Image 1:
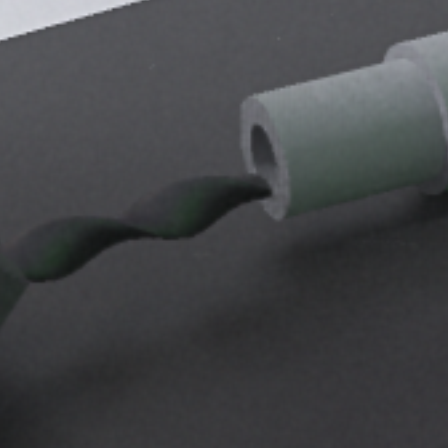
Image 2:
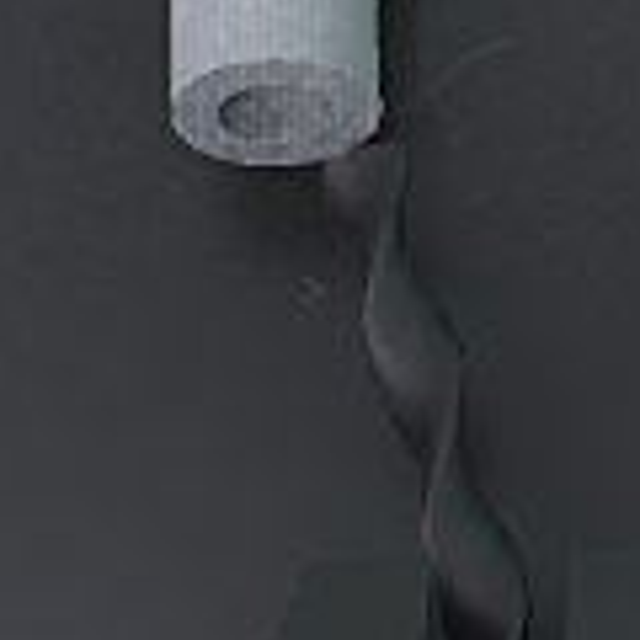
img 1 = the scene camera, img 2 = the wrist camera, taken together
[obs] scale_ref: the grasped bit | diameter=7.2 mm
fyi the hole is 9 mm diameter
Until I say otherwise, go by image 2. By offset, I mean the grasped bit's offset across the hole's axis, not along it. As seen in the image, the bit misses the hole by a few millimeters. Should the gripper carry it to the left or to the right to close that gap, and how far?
To the left, 6.5 mm

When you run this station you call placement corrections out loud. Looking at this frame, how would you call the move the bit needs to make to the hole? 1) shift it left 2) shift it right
1

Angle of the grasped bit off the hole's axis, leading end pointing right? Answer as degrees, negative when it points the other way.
-11
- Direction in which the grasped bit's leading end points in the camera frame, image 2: [-0.27, -0.87, 0.42]
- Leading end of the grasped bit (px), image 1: (256, 186)
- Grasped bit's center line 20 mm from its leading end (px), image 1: (115, 230)
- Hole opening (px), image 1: (263, 158)
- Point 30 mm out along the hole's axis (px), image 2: (286, 477)
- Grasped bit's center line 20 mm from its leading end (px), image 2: (423, 385)
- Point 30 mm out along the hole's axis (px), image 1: (39, 215)
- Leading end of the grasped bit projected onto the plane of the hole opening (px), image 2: (360, 117)

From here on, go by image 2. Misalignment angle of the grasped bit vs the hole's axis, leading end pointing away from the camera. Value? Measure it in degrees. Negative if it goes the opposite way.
+2

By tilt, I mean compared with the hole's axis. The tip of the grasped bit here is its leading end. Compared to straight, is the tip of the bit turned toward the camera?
No
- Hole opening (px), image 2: (276, 115)
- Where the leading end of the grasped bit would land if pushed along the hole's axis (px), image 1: (284, 179)
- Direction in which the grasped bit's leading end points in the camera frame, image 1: [0.89, -0.26, 0.37]
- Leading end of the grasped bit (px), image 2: (361, 158)
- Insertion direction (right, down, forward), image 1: [0.95, -0.24, 0.19]

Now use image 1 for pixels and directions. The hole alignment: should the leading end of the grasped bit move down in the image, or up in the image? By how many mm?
3.2 mm up

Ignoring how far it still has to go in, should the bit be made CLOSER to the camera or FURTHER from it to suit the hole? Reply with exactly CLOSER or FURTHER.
FURTHER

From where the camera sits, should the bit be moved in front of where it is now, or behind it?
behind
